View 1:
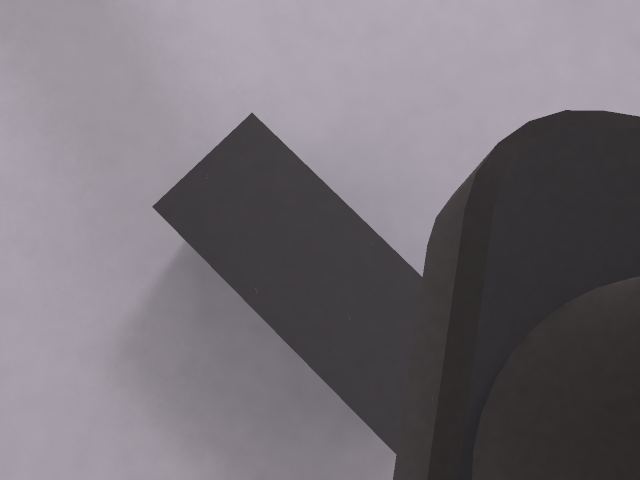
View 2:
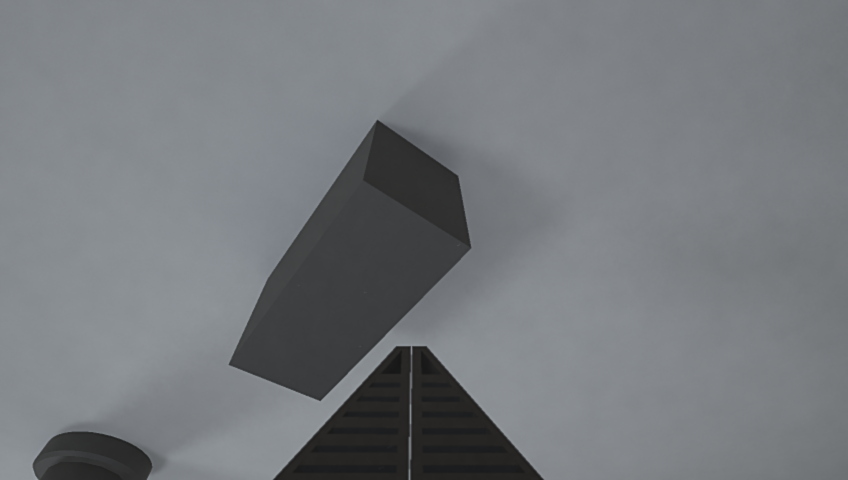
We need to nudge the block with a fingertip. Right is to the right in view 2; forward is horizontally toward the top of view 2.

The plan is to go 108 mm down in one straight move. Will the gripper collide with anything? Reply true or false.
true
